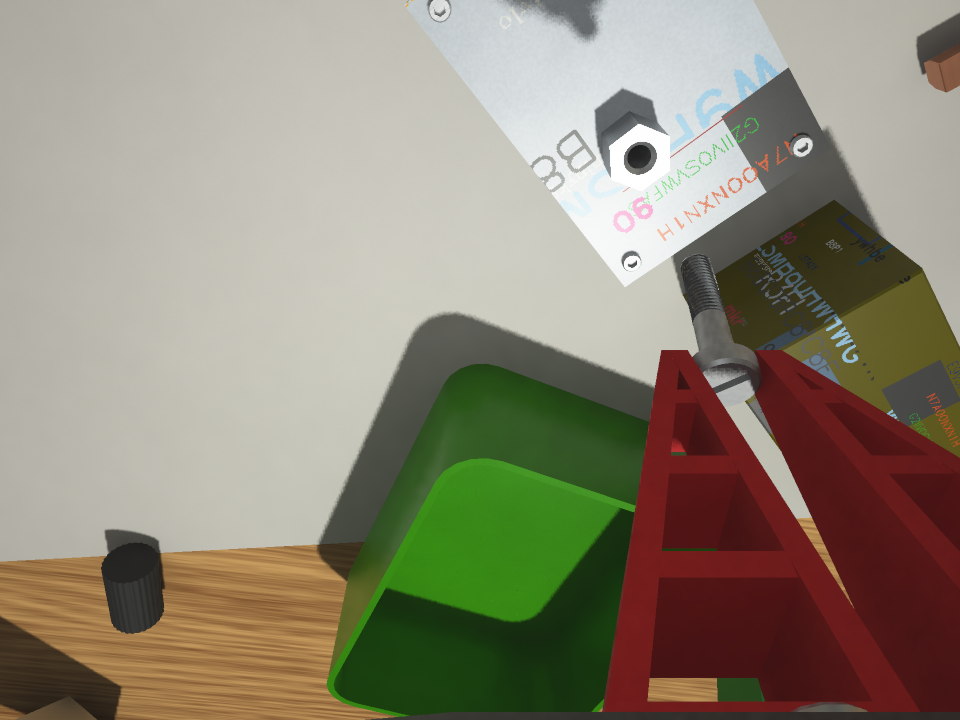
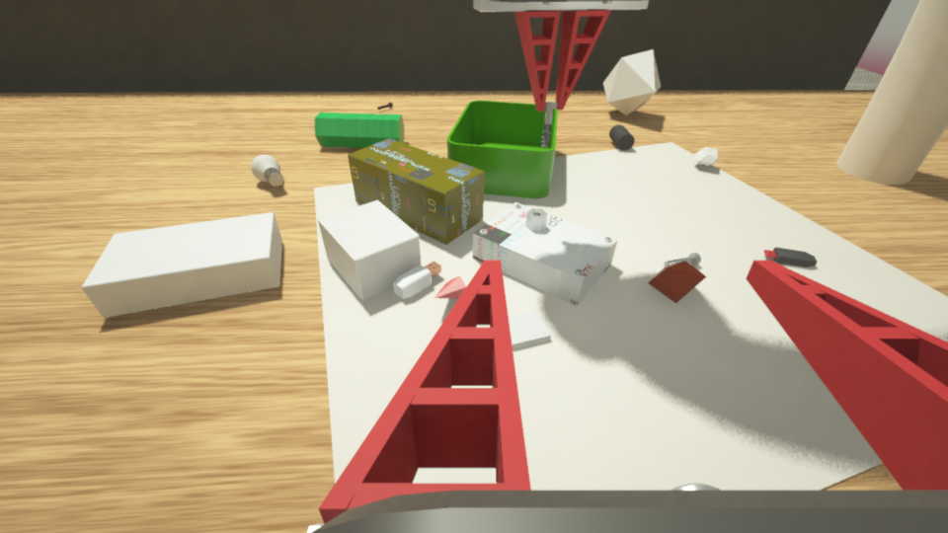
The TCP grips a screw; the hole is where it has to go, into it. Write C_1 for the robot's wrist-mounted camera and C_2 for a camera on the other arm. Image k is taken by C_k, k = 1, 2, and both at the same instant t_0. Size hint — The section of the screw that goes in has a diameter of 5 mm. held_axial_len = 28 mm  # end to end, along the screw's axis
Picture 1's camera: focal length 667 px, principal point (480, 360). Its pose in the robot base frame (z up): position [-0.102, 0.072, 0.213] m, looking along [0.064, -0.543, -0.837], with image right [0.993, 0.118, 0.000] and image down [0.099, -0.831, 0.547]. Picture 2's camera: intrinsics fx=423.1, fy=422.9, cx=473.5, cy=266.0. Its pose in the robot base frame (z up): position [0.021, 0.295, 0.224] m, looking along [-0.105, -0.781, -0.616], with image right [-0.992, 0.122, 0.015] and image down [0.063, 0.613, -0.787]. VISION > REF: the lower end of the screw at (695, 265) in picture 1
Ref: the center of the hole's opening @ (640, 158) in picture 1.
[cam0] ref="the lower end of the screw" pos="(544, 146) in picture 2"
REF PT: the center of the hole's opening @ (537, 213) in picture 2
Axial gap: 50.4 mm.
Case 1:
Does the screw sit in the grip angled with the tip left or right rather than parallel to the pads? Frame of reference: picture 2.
Left
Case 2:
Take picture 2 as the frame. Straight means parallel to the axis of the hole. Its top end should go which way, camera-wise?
Toward the camera.
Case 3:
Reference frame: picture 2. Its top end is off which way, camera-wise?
Away from the camera.
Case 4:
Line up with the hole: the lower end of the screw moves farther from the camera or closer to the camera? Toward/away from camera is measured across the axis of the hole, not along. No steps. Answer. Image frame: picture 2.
Closer
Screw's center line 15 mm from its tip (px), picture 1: (710, 324)
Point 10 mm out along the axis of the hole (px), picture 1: (649, 172)
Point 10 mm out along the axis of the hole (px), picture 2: (538, 201)
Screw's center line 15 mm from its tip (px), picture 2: (547, 122)
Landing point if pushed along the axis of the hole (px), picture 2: (536, 211)
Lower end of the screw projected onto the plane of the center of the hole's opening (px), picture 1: (635, 170)
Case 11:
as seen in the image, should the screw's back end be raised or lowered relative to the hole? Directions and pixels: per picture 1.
it should be raised.
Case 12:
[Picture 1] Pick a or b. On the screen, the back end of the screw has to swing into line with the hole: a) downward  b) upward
b
